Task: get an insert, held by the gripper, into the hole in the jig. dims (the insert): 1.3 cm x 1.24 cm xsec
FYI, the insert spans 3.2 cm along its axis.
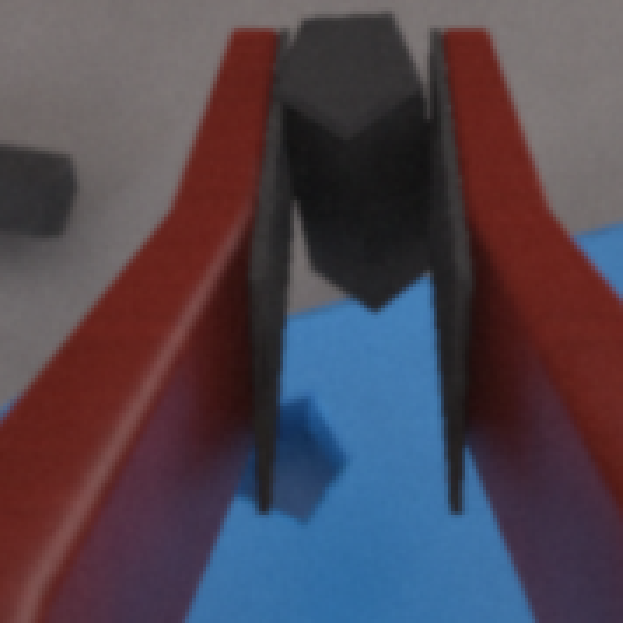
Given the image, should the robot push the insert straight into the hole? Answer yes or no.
No. Swing the insert's tail end 6.4° right, pivoting on its tip. Turn it 16.5° counterclockwise, as seen from its tail end. Shift the insert 9.1 mm left and 4.4 mm to the near side. Then push it straight in.
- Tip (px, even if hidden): (375,249)
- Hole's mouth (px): (288,453)
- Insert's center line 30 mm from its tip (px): (348,76)
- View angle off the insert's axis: 27.2°
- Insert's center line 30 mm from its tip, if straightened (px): (388,67)
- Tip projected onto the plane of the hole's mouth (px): (364,414)
